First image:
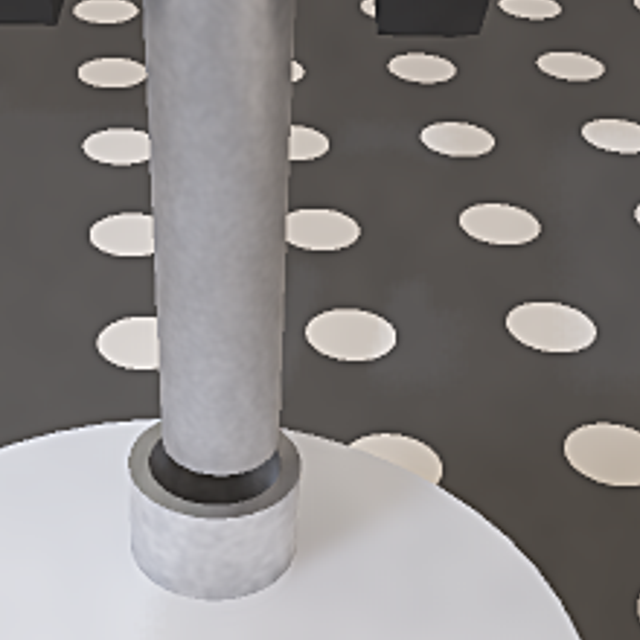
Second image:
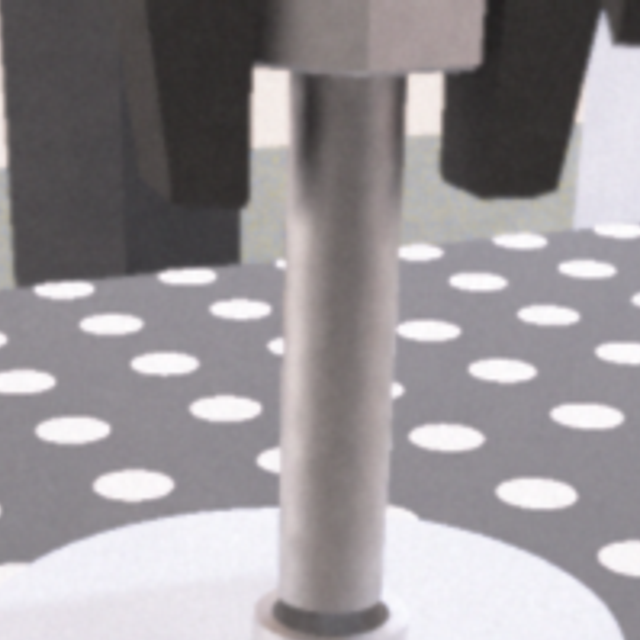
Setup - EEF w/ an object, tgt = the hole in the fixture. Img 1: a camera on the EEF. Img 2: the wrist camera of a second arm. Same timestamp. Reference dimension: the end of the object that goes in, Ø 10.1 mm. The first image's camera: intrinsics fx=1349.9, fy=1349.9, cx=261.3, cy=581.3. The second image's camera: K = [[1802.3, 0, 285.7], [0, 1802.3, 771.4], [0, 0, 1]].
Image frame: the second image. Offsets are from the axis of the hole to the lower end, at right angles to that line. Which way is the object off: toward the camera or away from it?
Toward the camera, 0.8 mm.
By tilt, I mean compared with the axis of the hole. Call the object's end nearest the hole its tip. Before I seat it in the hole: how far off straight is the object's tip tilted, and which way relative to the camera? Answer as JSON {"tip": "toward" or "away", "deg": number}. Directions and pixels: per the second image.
{"tip": "toward", "deg": 2}
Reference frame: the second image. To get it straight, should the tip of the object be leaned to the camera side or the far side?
Lean it 2° to the far side.
